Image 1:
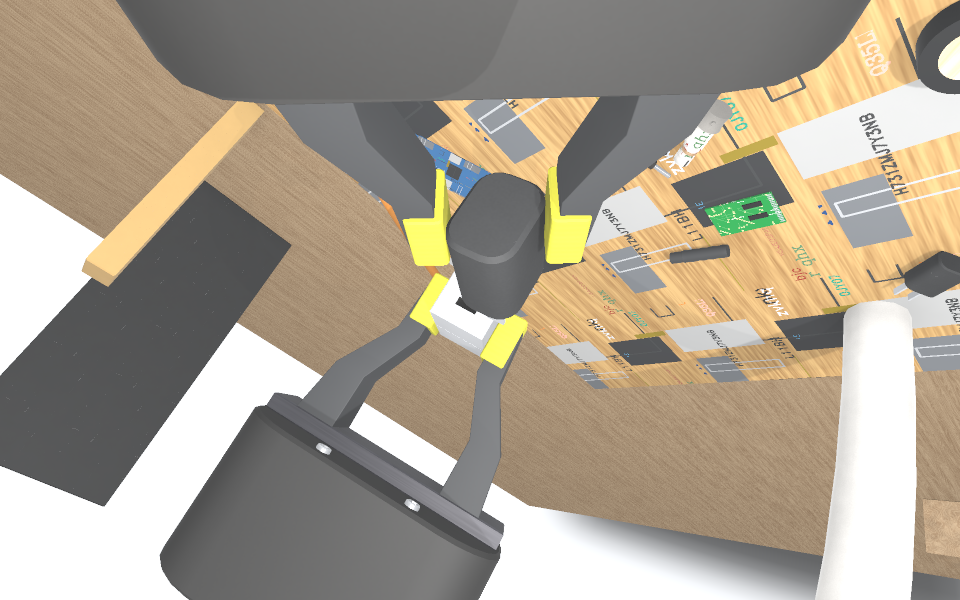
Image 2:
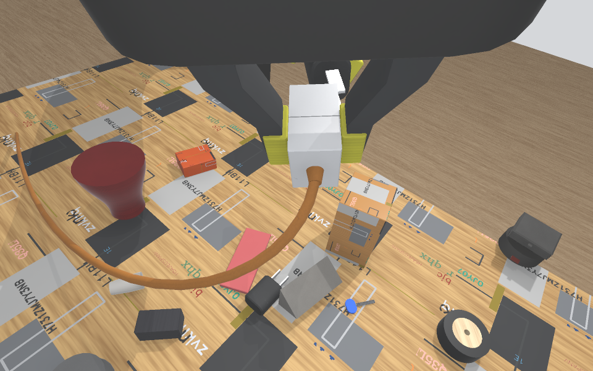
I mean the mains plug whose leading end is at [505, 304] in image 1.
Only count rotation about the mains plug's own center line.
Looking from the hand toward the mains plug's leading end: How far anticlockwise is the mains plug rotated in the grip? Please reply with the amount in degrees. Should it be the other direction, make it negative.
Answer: -30
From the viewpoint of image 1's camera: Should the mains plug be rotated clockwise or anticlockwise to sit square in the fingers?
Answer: anticlockwise
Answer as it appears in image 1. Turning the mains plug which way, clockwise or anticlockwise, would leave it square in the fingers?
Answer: anticlockwise
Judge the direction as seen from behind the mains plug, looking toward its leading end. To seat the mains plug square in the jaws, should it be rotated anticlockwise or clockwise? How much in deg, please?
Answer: anticlockwise, 30 deg
